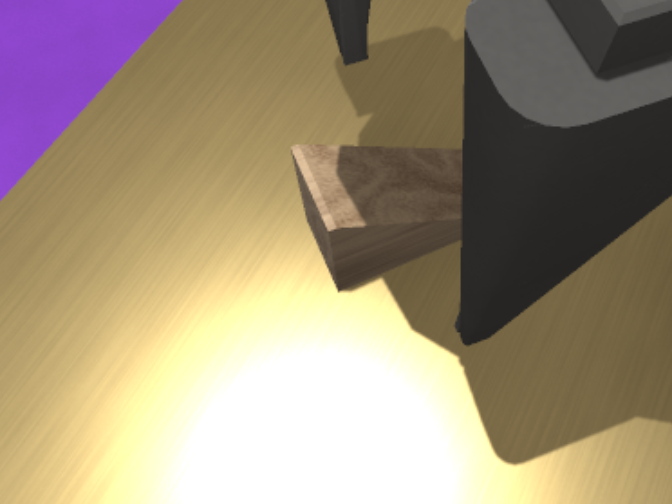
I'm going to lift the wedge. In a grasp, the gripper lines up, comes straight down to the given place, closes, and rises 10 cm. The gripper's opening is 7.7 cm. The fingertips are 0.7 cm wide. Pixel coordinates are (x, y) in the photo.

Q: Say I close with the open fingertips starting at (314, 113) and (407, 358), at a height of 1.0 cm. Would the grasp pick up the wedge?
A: Yes
